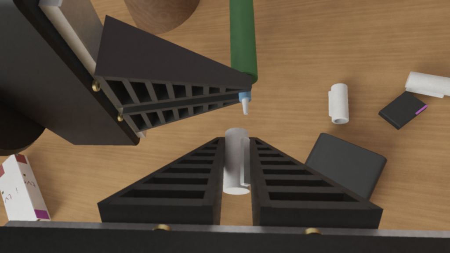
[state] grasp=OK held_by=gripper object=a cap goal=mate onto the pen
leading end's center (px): [236, 132]
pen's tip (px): [245, 113]
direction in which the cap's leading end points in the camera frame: [0.03, -0.87, 0.48]
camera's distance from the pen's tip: 12.8 cm
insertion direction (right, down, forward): [-0.01, -0.94, 0.35]
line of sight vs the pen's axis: 67 deg
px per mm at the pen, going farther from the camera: 0.8
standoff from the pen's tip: 10 mm
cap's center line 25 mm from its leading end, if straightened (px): [238, 184]
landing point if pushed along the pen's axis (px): [236, 114]
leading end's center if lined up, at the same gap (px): [246, 132]
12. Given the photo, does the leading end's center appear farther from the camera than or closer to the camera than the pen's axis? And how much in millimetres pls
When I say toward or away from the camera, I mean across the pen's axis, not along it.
0 mm
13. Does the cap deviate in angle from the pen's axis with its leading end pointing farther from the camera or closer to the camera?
farther
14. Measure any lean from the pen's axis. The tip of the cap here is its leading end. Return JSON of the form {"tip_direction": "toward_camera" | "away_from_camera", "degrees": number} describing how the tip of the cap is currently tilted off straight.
{"tip_direction": "away_from_camera", "degrees": 9}
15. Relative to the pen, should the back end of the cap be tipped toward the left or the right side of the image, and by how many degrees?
Toward the right side, 2 degrees
